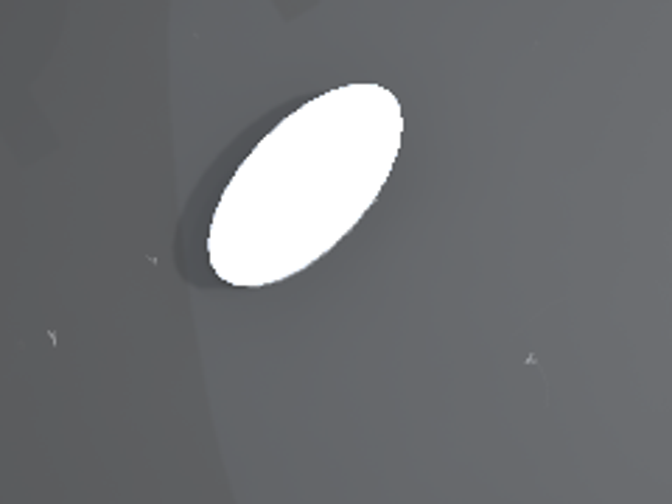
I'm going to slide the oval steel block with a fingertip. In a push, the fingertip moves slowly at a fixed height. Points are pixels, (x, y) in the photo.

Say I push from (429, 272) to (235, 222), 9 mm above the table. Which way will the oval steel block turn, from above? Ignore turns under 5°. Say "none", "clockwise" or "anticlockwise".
clockwise
